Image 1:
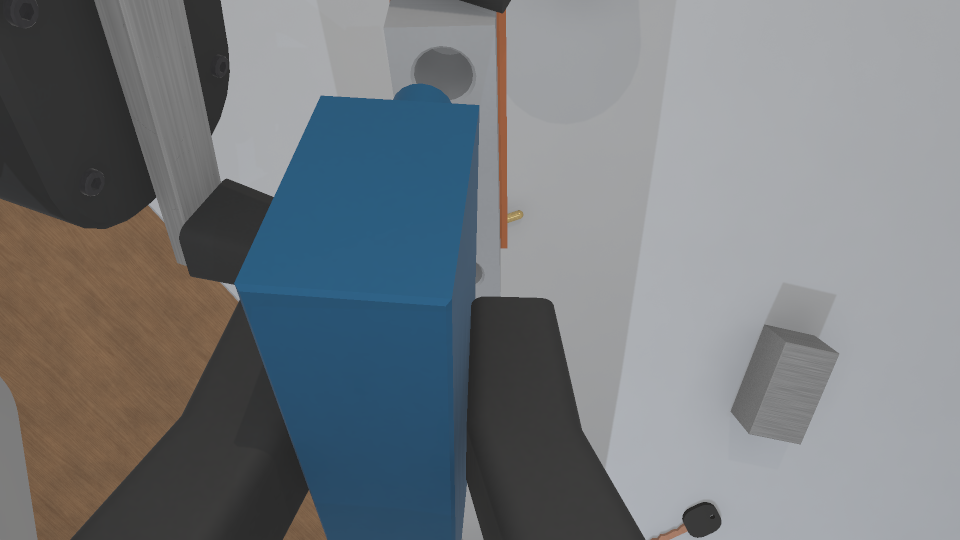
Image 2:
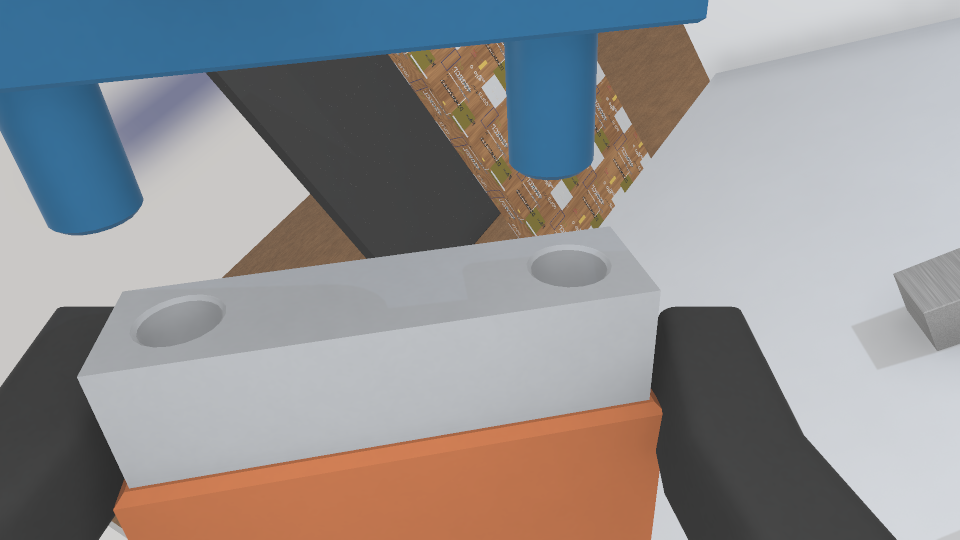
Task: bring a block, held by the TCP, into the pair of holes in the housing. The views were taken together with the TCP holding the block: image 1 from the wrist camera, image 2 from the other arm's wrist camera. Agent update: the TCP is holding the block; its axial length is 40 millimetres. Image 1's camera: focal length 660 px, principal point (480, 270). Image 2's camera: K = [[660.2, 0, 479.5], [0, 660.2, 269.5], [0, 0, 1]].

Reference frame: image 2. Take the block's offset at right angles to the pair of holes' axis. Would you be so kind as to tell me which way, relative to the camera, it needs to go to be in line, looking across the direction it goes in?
Away from the camera

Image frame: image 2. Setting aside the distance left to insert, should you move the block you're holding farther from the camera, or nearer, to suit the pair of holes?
Farther

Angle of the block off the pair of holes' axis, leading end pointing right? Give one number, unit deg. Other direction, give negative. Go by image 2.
+1

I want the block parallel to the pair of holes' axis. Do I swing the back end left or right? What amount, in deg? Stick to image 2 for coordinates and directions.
1° right

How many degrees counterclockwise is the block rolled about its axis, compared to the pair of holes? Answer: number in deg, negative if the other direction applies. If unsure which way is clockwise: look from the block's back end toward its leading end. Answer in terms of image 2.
-3

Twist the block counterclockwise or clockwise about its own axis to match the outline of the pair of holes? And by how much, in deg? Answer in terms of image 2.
3° counterclockwise

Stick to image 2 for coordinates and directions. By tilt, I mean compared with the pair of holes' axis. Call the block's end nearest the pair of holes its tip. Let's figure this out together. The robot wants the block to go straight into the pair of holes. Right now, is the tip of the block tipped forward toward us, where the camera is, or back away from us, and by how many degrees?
Back away from us, 3 degrees.

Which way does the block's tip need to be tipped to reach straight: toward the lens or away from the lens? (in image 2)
Toward the lens, by 3°.
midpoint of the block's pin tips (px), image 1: (429, 231)
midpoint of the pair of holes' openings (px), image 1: (452, 189)
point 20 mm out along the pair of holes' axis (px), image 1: (445, 280)
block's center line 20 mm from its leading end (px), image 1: (408, 339)
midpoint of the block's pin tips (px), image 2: (330, 189)
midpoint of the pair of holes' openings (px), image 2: (381, 290)
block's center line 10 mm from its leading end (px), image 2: (307, 81)
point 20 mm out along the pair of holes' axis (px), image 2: (352, 104)
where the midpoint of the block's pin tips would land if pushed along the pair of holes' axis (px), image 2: (352, 308)
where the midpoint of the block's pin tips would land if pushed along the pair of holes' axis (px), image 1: (435, 174)

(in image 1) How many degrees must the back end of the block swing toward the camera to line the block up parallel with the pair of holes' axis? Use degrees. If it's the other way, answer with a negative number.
-1
